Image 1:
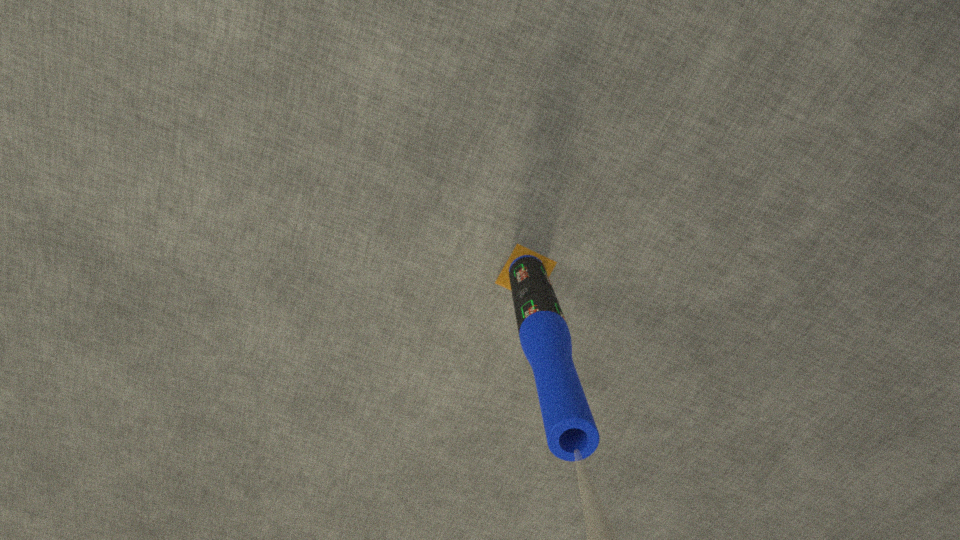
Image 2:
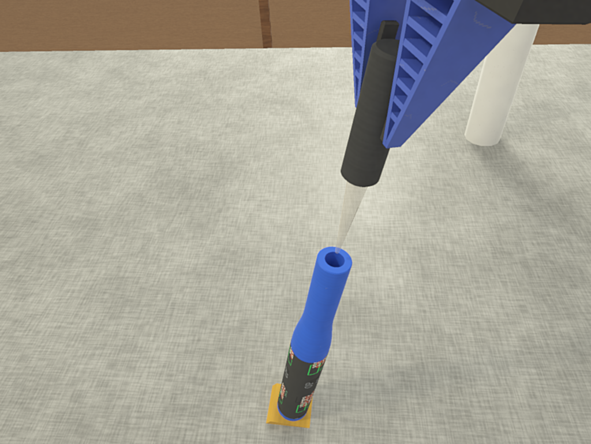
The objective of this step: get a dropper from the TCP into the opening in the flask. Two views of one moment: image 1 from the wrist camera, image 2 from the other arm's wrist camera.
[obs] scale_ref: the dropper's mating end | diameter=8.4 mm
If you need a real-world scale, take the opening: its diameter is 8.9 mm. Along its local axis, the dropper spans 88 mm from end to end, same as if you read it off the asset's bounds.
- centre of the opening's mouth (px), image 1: (573, 440)
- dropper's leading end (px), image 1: (576, 451)
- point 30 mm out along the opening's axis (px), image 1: (595, 519)
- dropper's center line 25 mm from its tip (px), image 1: (596, 519)
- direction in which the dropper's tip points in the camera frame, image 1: [0.00, -0.32, 0.95]
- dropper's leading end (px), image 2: (337, 251)
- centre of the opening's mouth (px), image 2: (334, 259)
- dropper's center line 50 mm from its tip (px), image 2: (365, 157)
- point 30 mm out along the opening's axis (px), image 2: (349, 209)
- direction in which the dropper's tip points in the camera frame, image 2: [-0.13, 0.69, 0.71]
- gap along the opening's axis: 5.0 mm
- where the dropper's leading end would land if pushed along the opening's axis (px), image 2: (334, 259)
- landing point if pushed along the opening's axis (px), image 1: (573, 440)
